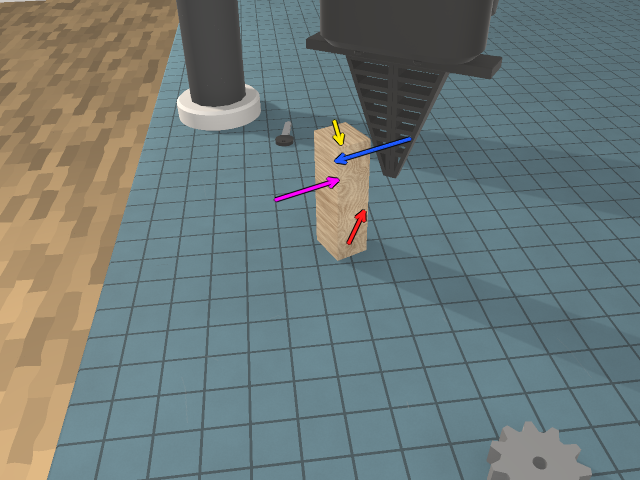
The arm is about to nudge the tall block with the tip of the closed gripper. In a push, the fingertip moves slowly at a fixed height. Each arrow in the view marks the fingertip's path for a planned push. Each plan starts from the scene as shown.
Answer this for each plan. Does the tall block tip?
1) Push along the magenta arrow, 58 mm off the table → Yes.
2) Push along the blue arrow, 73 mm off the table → Yes.
